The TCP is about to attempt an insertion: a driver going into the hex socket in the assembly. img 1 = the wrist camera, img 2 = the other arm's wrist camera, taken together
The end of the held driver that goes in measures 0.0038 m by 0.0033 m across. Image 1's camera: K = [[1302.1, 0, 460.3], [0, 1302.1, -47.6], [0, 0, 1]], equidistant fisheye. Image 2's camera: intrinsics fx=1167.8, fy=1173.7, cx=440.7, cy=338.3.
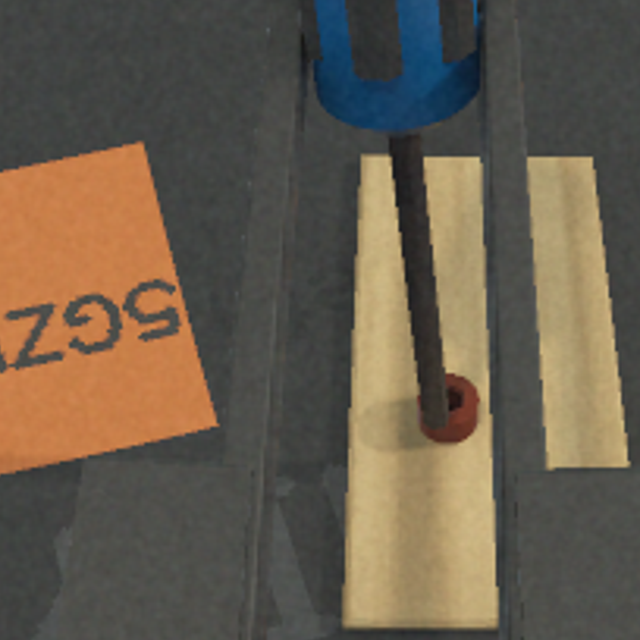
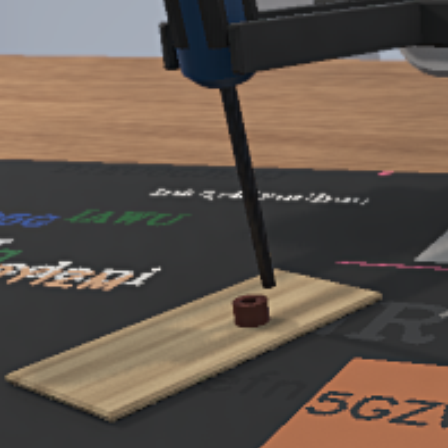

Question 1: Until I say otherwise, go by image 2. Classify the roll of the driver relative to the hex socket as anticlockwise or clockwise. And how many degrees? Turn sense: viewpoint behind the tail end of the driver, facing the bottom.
Hard to tell from this view: somewhere between 31 deg clockwise and 1 deg clockwise. A closer look or another angle would help.
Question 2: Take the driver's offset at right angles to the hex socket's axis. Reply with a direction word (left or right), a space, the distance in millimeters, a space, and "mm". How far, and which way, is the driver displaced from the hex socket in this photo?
right 5.2 mm
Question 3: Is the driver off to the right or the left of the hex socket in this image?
The right
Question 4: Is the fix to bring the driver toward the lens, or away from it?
Toward the lens, 2.1 mm.
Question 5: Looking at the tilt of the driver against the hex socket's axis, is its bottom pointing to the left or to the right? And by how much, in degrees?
Right, 5 deg
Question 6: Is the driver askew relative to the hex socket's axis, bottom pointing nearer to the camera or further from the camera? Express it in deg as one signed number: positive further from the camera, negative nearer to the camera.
10
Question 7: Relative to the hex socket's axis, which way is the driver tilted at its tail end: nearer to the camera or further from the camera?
Nearer
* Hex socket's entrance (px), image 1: (448, 398)
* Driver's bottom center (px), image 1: (436, 421)
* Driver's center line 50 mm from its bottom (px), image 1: (404, 131)
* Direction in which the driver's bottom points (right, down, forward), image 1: [0.06, 0.88, 0.47]
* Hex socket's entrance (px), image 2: (249, 300)
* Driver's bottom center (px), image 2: (269, 285)
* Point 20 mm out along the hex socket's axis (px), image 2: (240, 222)
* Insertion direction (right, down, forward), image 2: [0.06, 0.93, 0.37]
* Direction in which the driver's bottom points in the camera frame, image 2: [0.10, 0.83, 0.54]
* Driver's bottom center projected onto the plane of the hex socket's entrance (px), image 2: (270, 295)
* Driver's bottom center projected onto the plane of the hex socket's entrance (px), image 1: (436, 430)
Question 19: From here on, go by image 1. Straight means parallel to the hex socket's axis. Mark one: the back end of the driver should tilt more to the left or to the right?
right
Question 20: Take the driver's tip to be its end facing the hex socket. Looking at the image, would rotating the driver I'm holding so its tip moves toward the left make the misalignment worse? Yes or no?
No
